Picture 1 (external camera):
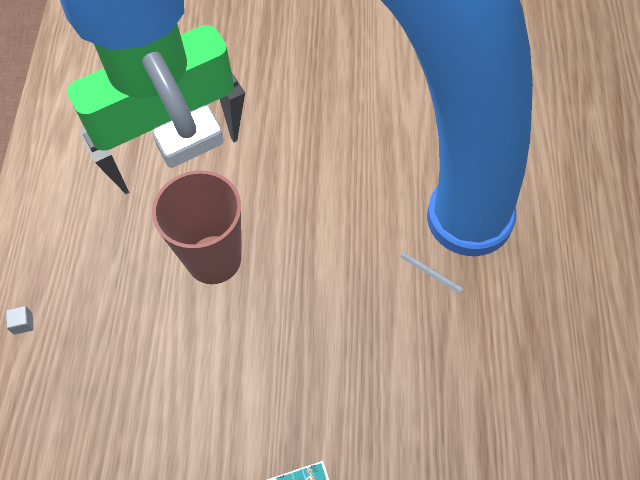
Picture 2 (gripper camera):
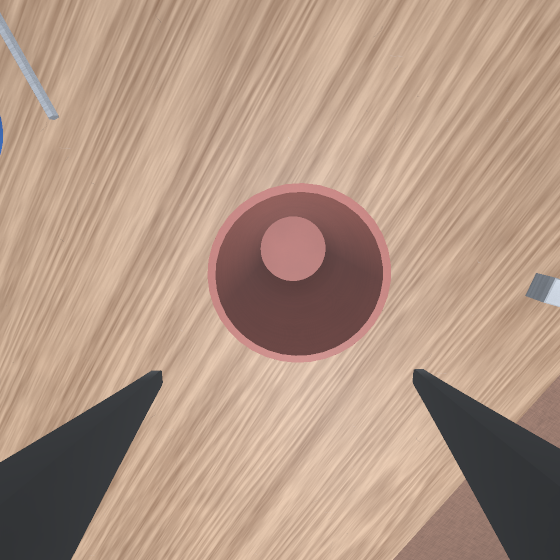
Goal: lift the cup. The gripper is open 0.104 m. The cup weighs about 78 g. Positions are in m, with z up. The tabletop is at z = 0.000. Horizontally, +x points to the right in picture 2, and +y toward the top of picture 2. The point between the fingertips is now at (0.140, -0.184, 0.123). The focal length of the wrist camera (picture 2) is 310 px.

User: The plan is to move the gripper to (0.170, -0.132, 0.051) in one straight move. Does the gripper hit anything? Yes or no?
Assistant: Yes

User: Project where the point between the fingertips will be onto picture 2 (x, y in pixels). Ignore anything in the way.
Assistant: (335, 235)

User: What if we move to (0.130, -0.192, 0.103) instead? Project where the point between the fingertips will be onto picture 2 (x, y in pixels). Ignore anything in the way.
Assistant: (265, 367)

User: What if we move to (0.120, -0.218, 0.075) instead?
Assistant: (251, 384)

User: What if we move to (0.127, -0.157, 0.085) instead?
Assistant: (261, 288)

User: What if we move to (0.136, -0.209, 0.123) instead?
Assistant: (276, 426)

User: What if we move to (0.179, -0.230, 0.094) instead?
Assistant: (358, 424)

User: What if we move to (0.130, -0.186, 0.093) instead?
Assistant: (265, 347)

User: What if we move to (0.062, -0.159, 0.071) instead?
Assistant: (147, 285)

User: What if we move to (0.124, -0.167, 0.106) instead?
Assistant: (251, 321)
